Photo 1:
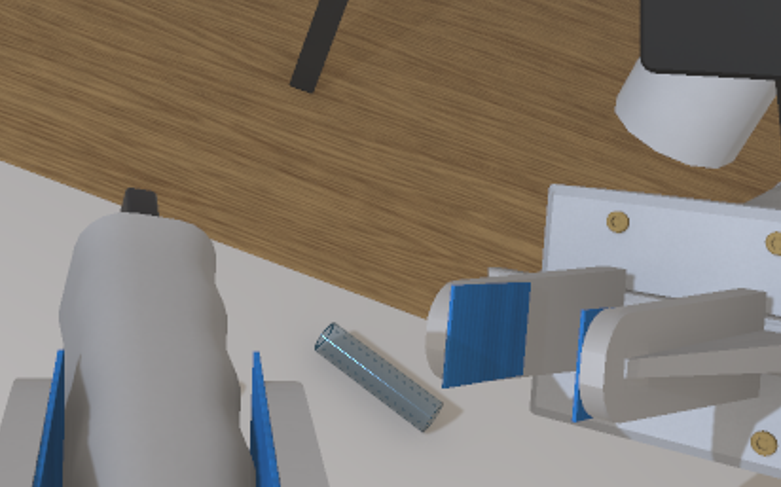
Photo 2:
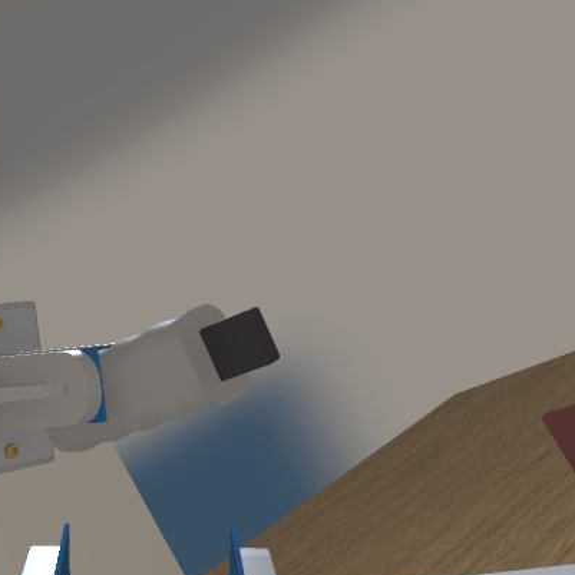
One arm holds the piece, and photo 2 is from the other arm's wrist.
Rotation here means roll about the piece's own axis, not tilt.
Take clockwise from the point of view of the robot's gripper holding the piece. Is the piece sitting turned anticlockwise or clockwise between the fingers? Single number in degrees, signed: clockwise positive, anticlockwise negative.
+13
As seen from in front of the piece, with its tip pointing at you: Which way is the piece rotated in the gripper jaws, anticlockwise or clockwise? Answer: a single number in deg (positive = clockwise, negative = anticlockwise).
-13
